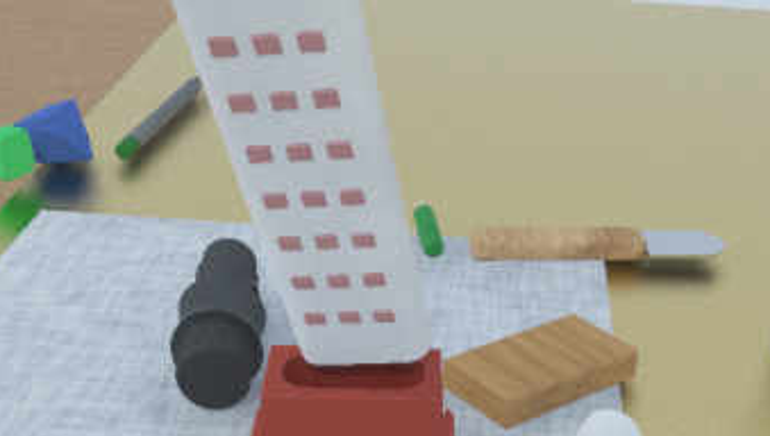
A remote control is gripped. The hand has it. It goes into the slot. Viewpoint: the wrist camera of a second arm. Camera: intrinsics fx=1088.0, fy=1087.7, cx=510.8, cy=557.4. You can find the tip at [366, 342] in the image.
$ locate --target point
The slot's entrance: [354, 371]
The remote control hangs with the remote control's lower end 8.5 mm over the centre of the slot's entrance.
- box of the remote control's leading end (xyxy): [302, 320, 430, 364]
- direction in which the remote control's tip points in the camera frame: [0.08, 0.51, 0.86]
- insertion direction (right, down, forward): [-0.06, 0.77, 0.64]
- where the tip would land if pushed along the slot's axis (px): [367, 371]
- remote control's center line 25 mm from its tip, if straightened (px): [364, 250]
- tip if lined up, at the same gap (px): [353, 342]
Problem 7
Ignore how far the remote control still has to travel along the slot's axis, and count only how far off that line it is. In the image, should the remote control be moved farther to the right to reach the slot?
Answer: No
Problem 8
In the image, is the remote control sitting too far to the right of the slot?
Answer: Yes
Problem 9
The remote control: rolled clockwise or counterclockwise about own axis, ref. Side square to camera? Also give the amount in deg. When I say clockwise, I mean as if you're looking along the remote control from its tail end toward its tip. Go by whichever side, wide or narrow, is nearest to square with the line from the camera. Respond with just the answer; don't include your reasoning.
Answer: 18° clockwise
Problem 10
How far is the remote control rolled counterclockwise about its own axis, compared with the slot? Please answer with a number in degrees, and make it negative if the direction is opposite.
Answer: -6
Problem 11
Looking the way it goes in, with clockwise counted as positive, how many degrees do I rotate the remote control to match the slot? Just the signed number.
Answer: -6
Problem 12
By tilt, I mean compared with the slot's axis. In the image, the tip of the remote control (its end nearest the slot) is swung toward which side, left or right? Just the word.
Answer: right
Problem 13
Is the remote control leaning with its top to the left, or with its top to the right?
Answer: Top to the left
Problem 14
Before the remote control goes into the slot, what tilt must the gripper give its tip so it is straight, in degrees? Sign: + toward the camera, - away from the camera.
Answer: +19°
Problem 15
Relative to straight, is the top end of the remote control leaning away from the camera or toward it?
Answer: It leans 19 degrees toward the camera.
